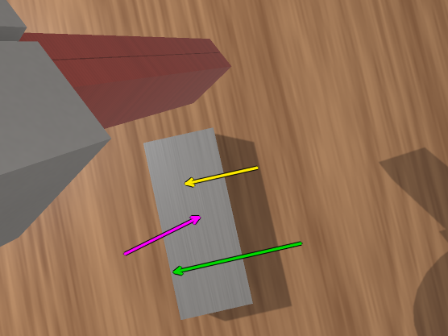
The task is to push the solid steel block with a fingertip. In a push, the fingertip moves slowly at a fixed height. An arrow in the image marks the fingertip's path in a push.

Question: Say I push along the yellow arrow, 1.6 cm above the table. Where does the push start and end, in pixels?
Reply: From (257, 167) to (186, 183)

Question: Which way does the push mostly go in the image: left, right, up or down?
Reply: left

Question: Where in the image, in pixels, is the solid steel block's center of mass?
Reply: (198, 220)

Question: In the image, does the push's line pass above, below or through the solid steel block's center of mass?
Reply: Above it

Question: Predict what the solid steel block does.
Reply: It slides, and turns counterclockwise by about 35° (seen from above).
